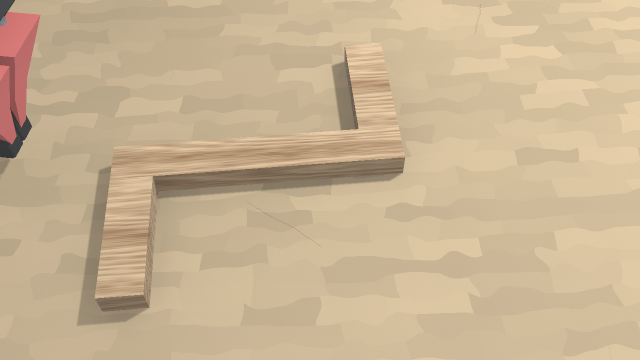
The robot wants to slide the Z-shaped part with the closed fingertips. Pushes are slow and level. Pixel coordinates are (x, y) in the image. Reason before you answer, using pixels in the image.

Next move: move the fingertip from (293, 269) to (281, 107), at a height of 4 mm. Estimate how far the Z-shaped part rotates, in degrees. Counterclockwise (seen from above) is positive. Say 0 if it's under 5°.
Center of mass: (259, 159)
Looking along the push, its line passes 12 mm right of the center of mass.
Pushing on the right turns it counterclockwise.
Answer: 22
